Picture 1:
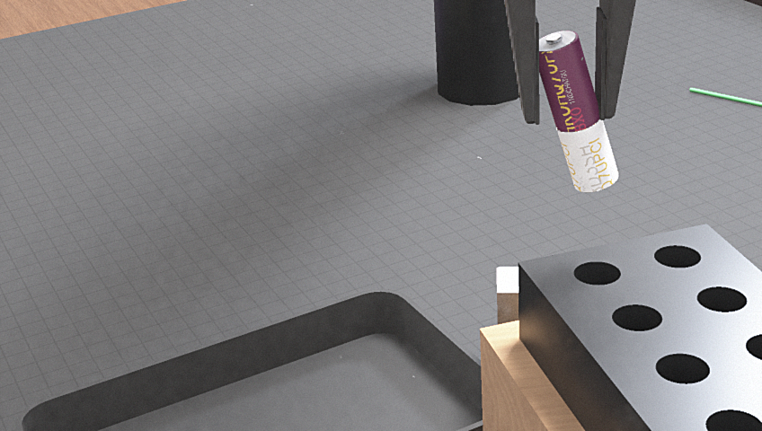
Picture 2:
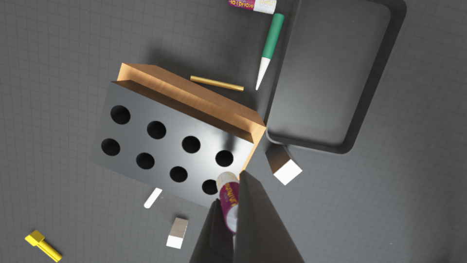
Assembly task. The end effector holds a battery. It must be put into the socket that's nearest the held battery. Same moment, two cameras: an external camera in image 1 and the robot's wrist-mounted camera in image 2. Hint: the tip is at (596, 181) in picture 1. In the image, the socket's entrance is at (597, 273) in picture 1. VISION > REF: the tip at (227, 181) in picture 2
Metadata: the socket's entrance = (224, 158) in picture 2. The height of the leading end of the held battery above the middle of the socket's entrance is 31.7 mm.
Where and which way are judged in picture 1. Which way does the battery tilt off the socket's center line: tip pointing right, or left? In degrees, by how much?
15.2° right
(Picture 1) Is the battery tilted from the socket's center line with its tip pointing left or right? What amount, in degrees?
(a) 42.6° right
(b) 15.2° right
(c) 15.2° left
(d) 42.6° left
b
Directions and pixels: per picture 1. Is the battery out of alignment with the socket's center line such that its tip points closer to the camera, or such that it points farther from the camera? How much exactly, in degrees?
3.7° farther
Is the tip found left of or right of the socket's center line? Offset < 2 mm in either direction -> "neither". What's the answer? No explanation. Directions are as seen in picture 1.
neither
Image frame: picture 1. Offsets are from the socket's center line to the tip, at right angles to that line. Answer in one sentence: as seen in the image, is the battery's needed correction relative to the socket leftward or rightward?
Its needed correction is rightward.
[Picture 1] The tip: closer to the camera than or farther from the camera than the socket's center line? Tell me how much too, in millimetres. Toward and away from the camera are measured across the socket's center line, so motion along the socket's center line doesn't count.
4 mm farther
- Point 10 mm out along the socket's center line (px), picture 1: (597, 246)
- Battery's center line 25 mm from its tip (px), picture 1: (576, 113)
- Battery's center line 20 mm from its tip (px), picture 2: (231, 192)
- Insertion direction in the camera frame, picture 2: [0.00, -0.28, 0.96]
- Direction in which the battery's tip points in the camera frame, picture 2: [-0.16, -0.07, 0.99]
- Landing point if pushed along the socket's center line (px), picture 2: (228, 161)
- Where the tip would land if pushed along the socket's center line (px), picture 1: (594, 267)
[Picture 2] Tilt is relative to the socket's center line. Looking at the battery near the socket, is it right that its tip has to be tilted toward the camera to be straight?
Yes
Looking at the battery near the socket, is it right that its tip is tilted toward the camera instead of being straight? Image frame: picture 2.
No
